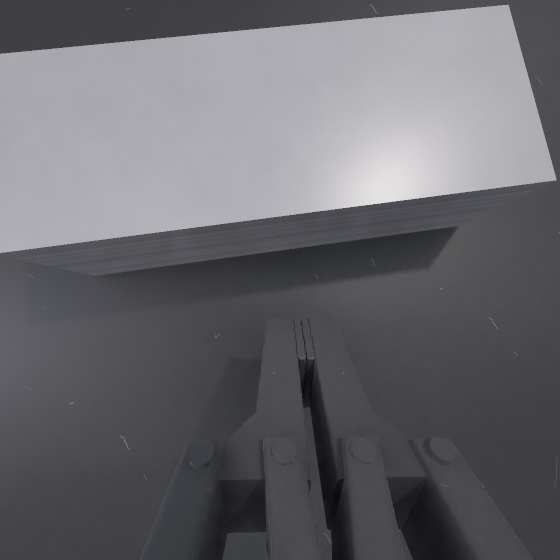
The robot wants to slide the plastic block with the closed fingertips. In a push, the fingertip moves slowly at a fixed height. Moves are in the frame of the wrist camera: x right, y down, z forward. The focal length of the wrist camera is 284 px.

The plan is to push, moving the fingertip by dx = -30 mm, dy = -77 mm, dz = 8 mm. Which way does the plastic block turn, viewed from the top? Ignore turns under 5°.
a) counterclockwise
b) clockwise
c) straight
b
